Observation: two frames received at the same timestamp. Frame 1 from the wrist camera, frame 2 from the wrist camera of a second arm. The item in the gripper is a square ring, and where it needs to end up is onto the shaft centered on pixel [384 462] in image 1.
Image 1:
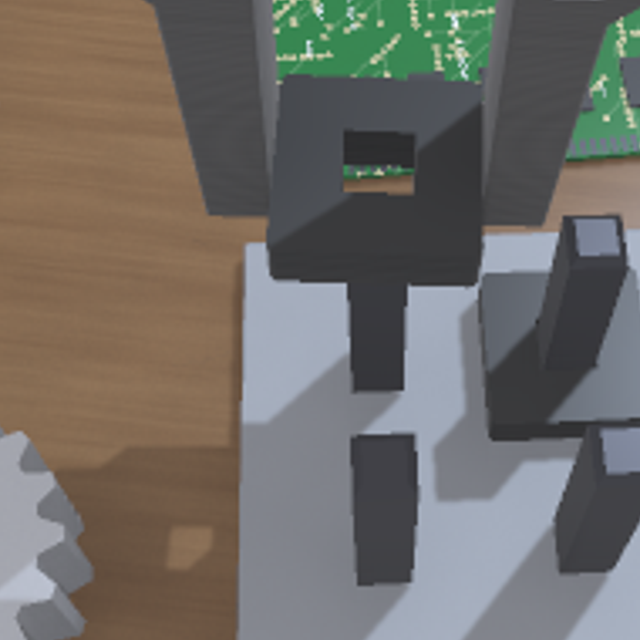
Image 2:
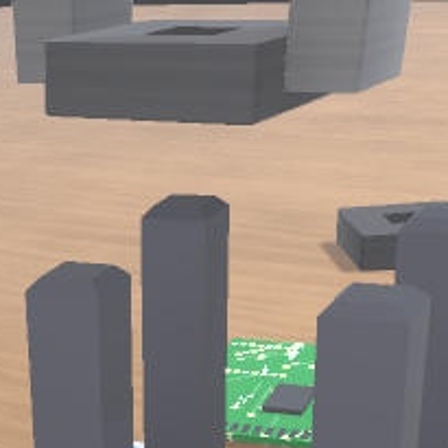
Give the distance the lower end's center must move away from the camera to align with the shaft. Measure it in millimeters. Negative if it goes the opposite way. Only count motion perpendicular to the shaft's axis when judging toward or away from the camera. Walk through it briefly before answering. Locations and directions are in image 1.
Image 1: lower end at [377, 196], shaft at [384, 462]
Image 2: lower end at [191, 104], shaft at [77, 270]
Let g be the gap along the axis, d the offset away from image 1's camera, and s the offset to the right in image 1
s ≈ -0.9 mm
In image 1 it looks 34.4 mm out along the axis: 0.32 g + 0.95 d + 0.01 s = 34.4
In image 2 it looks 18.9 mm out along the axis: 0.96 g + 0.24 d - 0.13 s = 18.9
Solving: g = 11.5 mm, d = 32.4 mm
Answer: -32.4
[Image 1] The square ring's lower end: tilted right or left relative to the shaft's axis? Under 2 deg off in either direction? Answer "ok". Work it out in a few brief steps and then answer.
Lower end at [377, 196]
10 mm back along its center line: [379, 154]
If it were straight, that would be at [377, 157]
The difference has a component of 1.4 px right
At about 7.9 px/mm, that's 1.4 / 7.9 = 0.2 mm
Its top leans asin(0.2 / 10) = 1° that way, so its lower end points left
Answer: ok
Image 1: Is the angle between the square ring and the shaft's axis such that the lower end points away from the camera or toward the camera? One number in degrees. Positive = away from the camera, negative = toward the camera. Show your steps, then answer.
Lower end at [377, 196]
10 mm back along its center line: [379, 154]
If it were straight, that would be at [377, 157]
The difference has a component of 2.7 px away from the camera
At about 6.73 px/mm, that's 2.7 / 6.73 = 0.4 mm
Its top leans asin(0.4 / 10) = 2° that way, so its lower end points toward the camera
Answer: -2
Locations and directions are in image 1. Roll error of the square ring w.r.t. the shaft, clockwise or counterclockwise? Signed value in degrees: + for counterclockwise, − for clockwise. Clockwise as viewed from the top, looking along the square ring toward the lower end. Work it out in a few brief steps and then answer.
Across its lower end, its midline runs from [276, 192] to [478, 199]
Matched to the shaft, that would run from [276, 198] to [477, 193]
So it's rolled about 4° clockwise
Answer: -4
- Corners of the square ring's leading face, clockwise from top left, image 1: [283, 110], [477, 117], [479, 288], [268, 282]
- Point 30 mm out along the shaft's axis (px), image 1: [385, 371]
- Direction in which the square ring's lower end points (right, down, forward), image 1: [-0.07, 0.57, 0.82]
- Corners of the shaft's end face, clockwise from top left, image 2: [41, 276], [65, 261], [113, 264], [90, 280]
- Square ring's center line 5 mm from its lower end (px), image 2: [193, 60]
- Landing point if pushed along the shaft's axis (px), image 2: [191, 197]
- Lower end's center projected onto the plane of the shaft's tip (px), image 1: [377, 236]
